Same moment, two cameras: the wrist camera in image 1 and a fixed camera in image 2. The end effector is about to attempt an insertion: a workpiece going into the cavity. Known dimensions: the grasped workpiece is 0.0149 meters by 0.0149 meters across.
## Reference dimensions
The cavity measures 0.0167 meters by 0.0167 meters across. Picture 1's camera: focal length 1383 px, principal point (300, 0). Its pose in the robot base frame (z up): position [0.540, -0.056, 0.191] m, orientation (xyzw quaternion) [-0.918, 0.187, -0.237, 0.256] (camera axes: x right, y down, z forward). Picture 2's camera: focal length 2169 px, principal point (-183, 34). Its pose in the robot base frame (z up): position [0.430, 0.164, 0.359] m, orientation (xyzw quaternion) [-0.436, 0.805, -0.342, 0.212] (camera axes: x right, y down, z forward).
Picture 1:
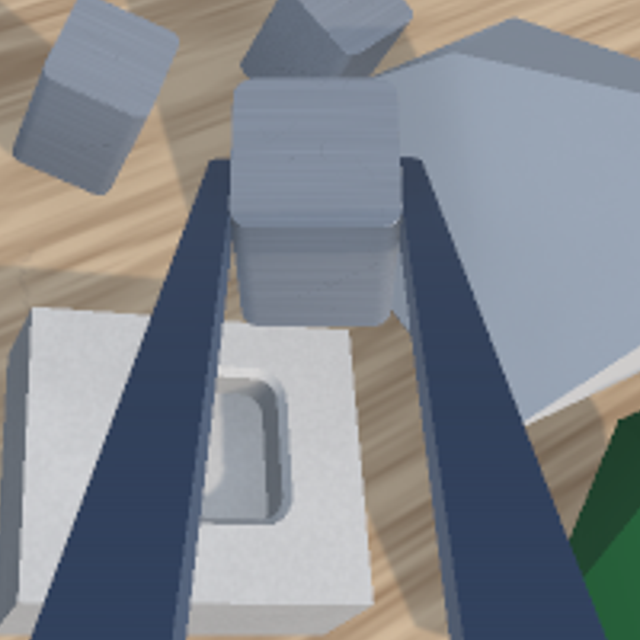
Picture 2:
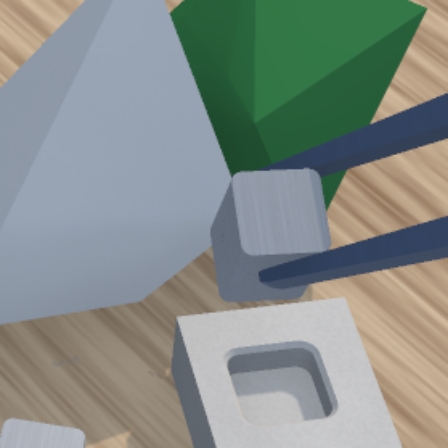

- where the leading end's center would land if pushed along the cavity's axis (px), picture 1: (214, 378)
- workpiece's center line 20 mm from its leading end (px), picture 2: (278, 216)
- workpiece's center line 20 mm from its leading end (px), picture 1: (315, 162)
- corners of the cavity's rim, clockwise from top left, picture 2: (224, 353), (311, 342), (336, 413), (247, 424)
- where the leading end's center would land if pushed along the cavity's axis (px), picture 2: (238, 387)
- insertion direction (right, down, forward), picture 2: [0.04, 0.74, 0.68]
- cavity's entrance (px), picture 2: (279, 383)
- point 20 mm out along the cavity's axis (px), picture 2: (290, 312)
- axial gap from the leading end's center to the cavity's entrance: 35 mm
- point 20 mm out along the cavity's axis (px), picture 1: (270, 382)
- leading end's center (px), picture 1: (316, 256)
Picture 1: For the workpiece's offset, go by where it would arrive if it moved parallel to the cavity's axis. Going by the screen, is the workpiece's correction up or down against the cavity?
The correction is down on the screen.
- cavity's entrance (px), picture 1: (215, 442)
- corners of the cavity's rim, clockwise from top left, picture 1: (146, 369), (278, 377), (286, 517), (146, 513)
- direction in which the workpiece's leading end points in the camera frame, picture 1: [0.01, 0.57, 0.82]
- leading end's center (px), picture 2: (256, 260)
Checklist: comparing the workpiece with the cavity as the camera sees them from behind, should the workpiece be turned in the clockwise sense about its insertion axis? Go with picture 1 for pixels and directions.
No
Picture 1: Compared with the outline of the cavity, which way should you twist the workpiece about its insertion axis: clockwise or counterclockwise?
Twist it counterclockwise.
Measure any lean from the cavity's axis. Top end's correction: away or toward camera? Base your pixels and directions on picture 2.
away
